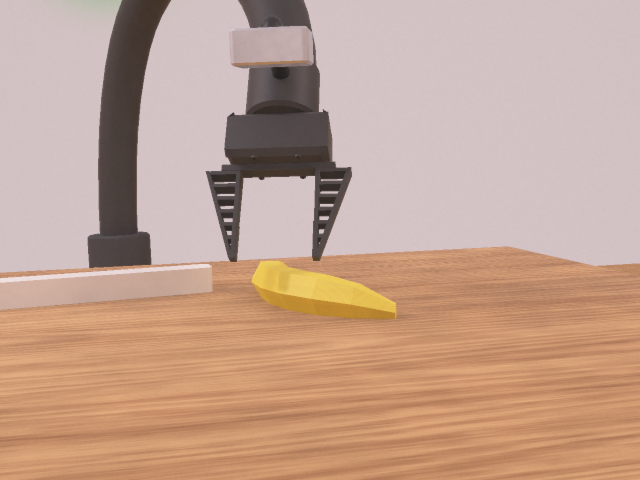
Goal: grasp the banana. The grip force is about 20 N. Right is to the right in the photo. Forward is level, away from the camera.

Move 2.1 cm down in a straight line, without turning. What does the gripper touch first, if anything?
The banana
